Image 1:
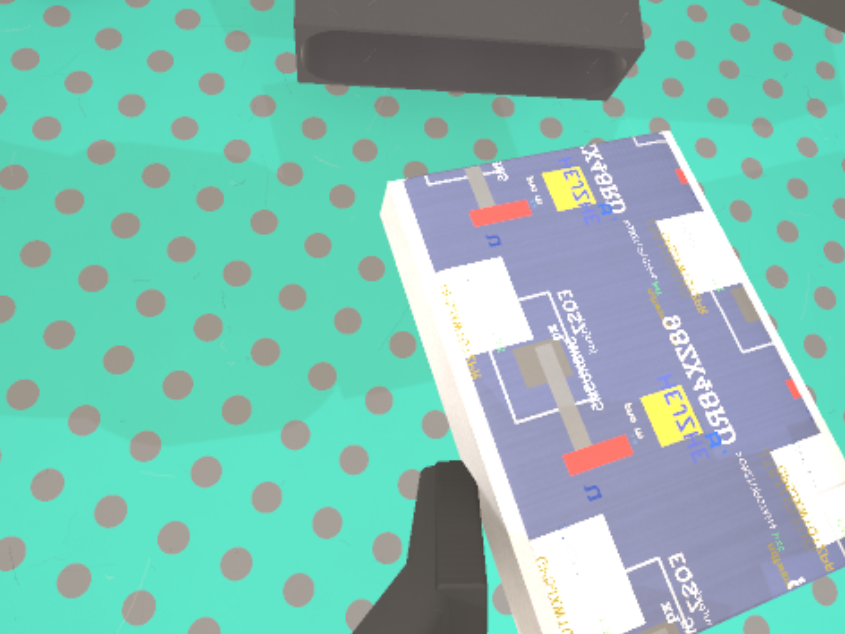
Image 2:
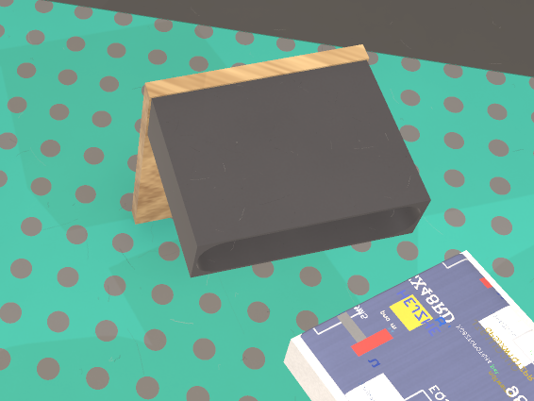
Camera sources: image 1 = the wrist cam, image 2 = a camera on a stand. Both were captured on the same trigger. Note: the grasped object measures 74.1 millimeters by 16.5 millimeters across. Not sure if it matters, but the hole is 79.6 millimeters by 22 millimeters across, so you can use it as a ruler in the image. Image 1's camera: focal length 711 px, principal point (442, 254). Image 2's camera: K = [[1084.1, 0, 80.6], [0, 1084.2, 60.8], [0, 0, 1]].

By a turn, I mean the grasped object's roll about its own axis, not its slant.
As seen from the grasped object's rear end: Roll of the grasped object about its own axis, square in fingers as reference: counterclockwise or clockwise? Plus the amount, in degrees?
Clockwise, 12 degrees
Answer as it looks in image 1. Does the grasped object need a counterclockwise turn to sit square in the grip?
Yes
